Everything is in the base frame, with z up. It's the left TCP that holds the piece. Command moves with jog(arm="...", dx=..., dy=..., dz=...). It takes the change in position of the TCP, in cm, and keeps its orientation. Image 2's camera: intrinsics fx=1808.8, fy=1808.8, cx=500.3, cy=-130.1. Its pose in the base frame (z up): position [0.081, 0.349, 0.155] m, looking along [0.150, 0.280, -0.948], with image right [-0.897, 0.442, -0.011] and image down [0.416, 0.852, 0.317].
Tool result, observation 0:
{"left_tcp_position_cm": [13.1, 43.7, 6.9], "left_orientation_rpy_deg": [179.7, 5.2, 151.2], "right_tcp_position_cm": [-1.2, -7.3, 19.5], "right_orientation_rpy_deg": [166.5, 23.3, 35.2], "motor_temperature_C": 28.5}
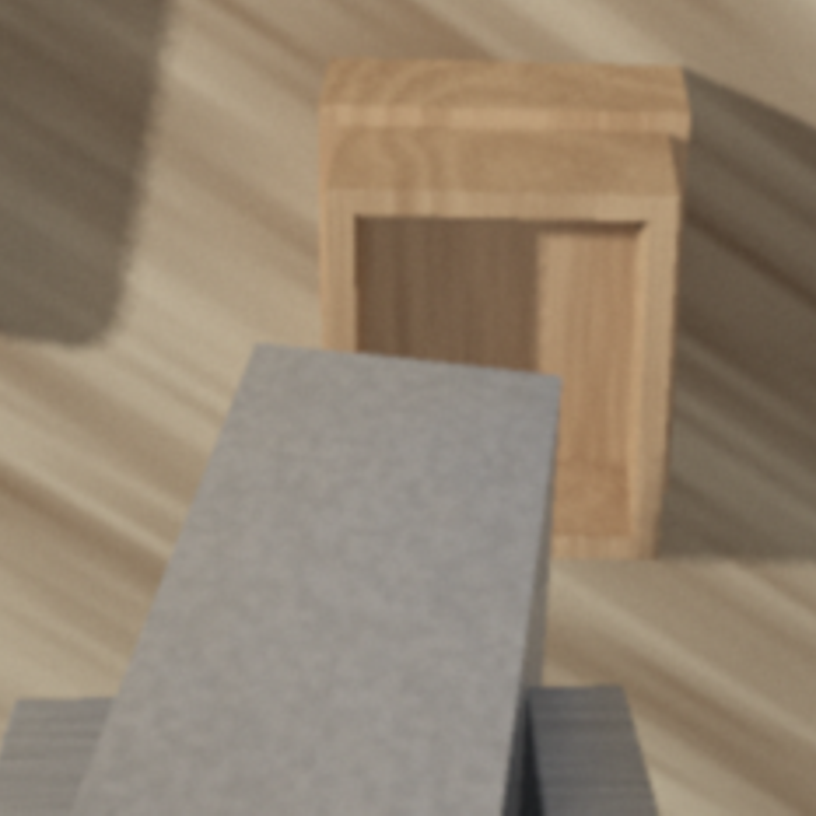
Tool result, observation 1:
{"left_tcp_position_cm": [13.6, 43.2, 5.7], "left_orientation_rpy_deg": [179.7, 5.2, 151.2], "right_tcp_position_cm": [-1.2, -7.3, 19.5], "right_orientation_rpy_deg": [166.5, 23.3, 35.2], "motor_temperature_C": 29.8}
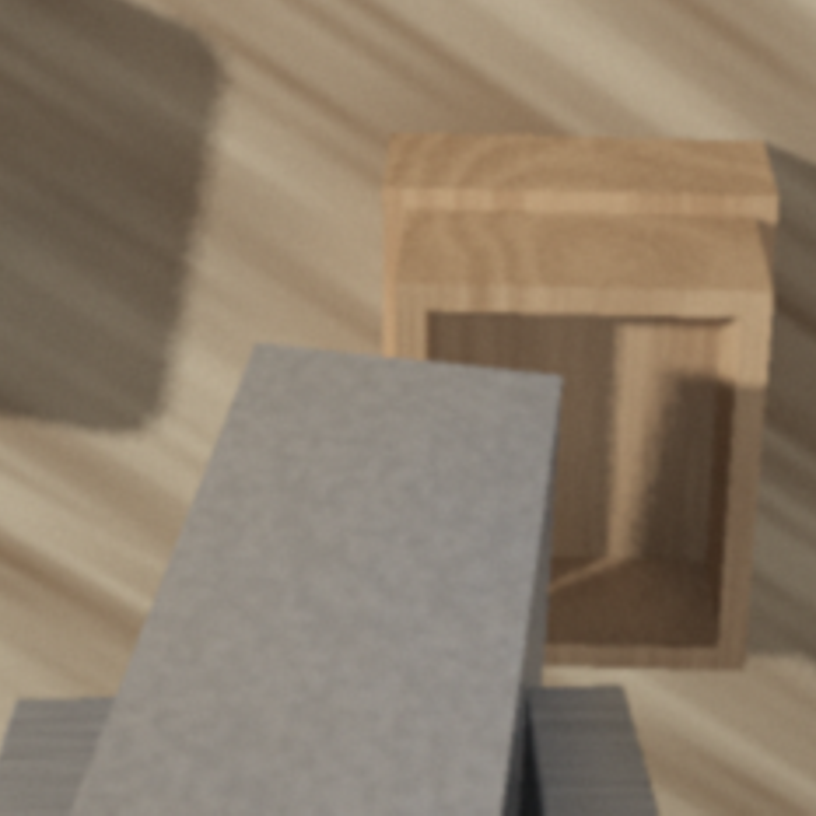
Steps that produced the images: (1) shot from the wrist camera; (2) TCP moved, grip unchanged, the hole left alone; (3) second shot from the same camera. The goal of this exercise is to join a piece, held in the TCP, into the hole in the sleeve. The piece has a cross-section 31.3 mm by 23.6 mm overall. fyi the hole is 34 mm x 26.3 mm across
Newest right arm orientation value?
[166.5, 23.3, 35.2]
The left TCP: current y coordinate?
43.2
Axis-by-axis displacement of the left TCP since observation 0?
[0.5, -0.5, -1.2]
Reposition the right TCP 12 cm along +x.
jog(arm="right", dx=12.0, dy=0.0, dz=0.0)
